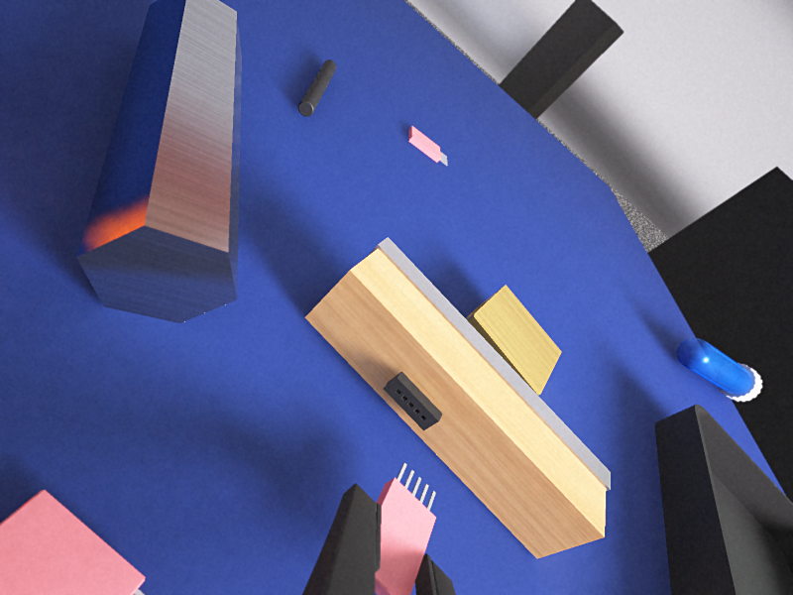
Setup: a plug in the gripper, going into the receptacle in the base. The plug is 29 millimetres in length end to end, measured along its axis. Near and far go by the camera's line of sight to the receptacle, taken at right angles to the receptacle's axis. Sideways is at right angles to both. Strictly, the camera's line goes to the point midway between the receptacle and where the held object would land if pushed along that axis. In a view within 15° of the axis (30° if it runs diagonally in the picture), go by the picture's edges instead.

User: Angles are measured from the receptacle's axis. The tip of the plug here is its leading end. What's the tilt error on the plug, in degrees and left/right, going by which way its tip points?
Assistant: 3° left

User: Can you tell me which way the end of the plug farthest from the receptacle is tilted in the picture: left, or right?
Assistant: Right

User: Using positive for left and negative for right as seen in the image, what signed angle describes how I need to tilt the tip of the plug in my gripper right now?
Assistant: -3°

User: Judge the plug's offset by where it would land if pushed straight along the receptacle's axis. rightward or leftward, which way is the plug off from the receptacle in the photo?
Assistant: rightward

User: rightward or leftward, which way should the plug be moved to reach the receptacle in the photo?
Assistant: leftward

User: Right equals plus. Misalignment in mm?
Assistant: 11.0 mm

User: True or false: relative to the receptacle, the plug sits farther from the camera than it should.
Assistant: True

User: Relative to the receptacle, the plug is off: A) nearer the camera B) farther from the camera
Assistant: B
